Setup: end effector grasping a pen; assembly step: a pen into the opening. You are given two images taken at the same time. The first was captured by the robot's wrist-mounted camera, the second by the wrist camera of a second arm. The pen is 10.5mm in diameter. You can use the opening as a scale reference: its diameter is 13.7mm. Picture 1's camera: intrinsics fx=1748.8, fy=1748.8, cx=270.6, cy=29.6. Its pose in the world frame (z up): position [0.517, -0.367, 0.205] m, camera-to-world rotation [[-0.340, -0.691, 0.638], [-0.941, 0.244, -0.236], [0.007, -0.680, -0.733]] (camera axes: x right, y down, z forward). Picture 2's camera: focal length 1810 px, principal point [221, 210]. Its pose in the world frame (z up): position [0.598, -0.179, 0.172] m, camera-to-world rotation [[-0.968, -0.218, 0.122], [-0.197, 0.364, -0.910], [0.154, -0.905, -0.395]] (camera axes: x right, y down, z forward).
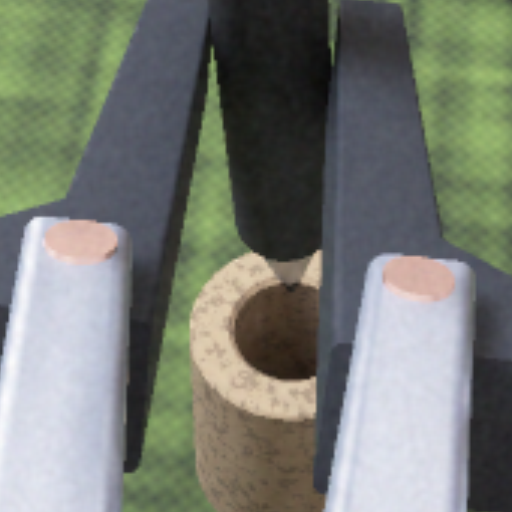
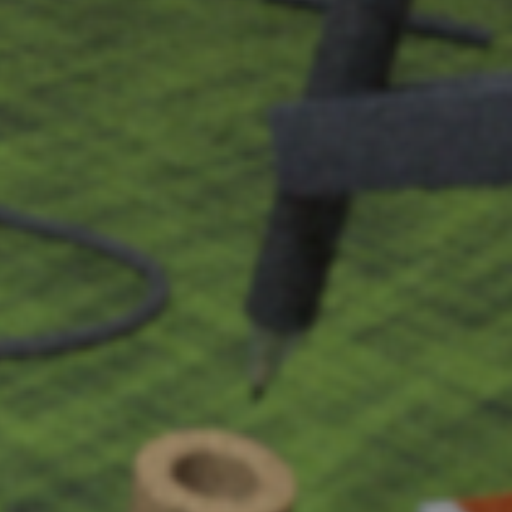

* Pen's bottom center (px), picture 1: [291, 288]
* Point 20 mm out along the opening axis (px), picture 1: [294, 225]
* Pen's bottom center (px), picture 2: [254, 401]
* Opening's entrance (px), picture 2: [216, 472]
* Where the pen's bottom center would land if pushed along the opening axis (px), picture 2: [238, 484]
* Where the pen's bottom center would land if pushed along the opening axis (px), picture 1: [289, 357]
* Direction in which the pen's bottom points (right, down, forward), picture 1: [0.05, 0.59, 0.81]

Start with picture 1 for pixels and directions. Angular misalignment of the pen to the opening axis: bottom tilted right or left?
Right

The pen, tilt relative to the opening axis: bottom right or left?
Right
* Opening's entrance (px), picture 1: [291, 327]
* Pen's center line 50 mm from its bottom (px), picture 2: [342, 98]

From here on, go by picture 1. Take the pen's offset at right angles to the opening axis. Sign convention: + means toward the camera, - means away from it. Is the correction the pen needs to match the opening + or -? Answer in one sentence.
The correction is -.

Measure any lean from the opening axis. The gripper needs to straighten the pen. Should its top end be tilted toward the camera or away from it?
away

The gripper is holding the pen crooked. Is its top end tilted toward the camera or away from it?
toward

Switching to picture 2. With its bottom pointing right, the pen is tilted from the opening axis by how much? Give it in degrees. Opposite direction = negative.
-5

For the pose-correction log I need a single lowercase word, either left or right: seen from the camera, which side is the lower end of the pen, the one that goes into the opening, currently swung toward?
left

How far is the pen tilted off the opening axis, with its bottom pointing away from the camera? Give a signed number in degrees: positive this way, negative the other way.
6

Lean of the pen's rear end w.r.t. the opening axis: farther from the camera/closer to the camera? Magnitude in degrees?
Closer, 6°
